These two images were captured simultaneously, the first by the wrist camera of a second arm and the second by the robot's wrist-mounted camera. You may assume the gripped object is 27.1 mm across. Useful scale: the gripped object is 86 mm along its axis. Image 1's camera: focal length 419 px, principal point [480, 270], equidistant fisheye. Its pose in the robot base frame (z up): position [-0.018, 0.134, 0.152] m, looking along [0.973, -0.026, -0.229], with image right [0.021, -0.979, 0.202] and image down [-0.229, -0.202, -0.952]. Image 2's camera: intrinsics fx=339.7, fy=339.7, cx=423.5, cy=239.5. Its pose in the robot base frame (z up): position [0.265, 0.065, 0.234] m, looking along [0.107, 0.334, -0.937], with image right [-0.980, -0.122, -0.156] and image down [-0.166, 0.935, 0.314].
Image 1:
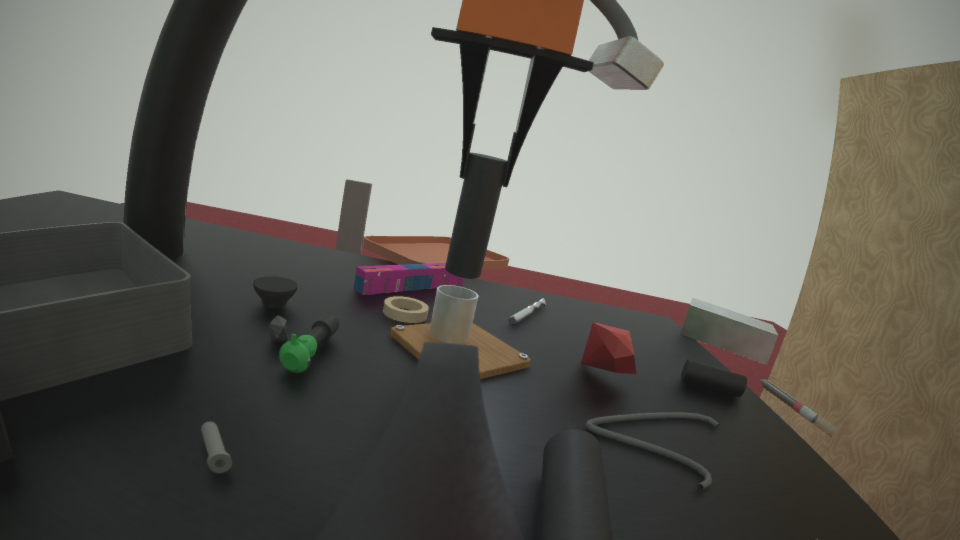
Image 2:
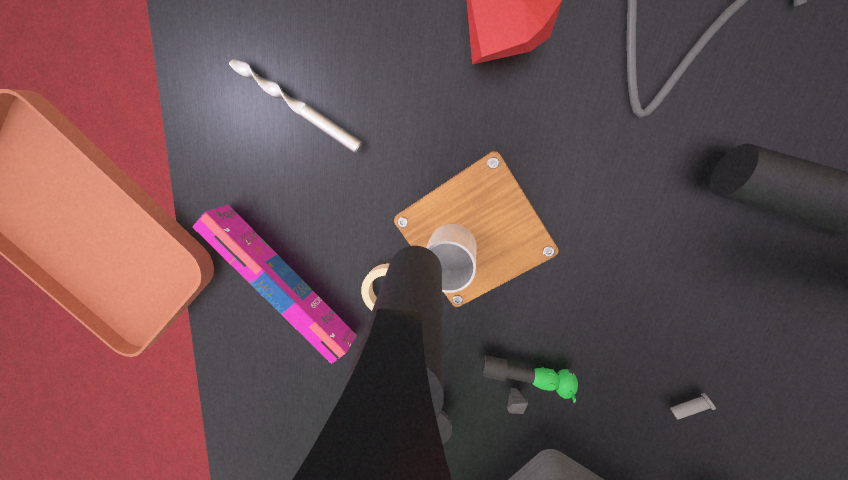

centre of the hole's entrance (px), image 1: [457, 292]
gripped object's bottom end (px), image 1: [462, 271]
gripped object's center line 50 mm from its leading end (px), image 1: [477, 206]
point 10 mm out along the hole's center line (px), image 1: [460, 278]
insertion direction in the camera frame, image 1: [-0.20, 0.95, 0.23]
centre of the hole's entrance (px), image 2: [447, 267]
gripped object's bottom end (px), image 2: [415, 270]
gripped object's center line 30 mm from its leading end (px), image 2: [410, 298]
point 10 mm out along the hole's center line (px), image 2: [445, 275]
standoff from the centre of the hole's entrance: 11.9 mm
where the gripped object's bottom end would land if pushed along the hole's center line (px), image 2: [419, 261]
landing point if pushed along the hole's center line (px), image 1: [459, 286]
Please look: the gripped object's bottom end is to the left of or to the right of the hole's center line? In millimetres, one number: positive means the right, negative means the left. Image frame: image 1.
0.6
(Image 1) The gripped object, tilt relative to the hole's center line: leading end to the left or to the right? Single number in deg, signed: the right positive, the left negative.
-1
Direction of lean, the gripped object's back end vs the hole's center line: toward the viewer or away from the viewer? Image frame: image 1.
toward
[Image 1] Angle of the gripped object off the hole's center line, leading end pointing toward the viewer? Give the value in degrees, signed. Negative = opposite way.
-6
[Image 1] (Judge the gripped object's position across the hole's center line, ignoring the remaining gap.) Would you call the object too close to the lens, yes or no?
No
